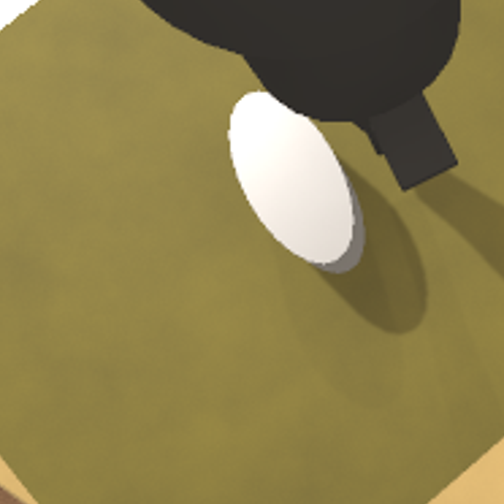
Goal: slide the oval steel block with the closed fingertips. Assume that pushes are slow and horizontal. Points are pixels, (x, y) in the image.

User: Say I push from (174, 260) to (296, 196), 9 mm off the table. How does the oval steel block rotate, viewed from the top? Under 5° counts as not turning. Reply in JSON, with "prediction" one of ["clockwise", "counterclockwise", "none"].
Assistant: {"prediction": "none"}
